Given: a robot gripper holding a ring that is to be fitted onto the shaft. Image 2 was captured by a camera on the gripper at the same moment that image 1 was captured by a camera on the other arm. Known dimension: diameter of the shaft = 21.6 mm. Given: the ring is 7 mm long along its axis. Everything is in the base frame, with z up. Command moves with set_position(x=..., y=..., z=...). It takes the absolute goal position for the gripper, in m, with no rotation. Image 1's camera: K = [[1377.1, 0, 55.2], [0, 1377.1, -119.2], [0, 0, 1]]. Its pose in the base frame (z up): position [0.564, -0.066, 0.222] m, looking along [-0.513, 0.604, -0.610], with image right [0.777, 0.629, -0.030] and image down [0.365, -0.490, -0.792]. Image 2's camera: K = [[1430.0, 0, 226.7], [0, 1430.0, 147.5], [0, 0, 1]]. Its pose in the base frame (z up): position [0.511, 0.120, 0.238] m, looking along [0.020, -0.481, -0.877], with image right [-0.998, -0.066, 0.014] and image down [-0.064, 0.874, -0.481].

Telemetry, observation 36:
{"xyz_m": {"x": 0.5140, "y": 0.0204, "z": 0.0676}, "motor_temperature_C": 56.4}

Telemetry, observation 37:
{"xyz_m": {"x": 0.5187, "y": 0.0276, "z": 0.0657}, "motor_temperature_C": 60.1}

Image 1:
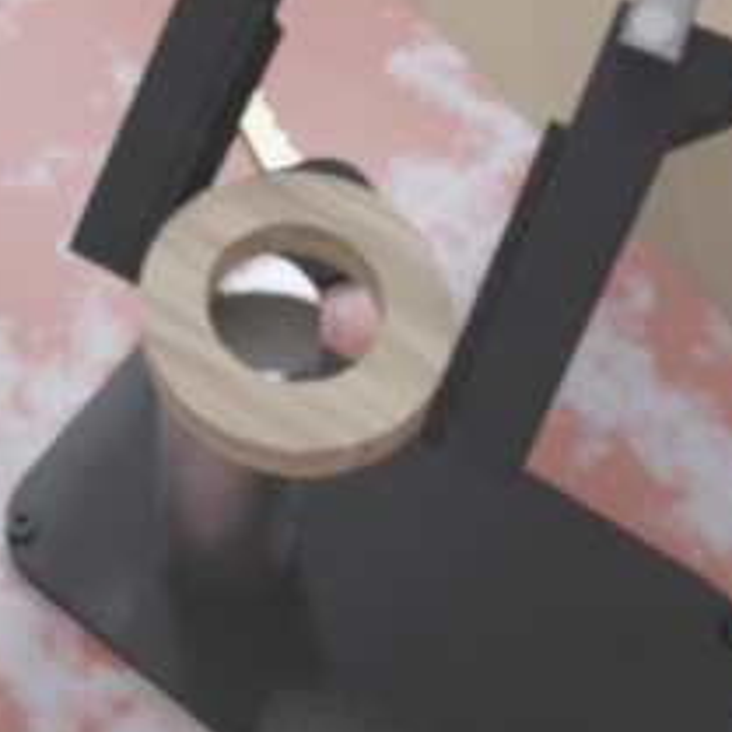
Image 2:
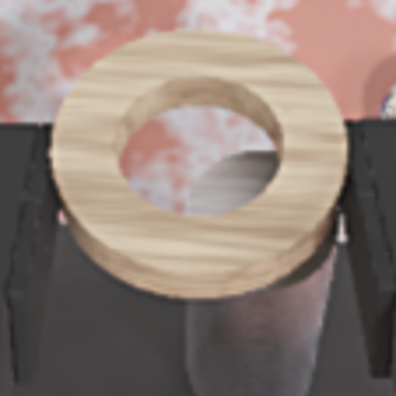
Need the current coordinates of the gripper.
{"x": 0.5187, "y": 0.0276, "z": 0.0657}

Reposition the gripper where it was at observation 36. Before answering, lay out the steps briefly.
Now at {"x": 0.5187, "y": 0.0276, "z": 0.0657}
Move by {"x": -0.0047, "y": -0.0072, "z": 0.0019}
x: 0.5187 - 0.0047 = 0.5140
y: 0.0276 - 0.0072 = 0.0204
z: 0.0657 + 0.0019 = 0.0676
Answer: set_position(x=0.5140, y=0.0204, z=0.0676)

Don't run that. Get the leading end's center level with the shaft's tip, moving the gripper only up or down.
set_position(x=0.5187, y=0.0276, z=0.0580)
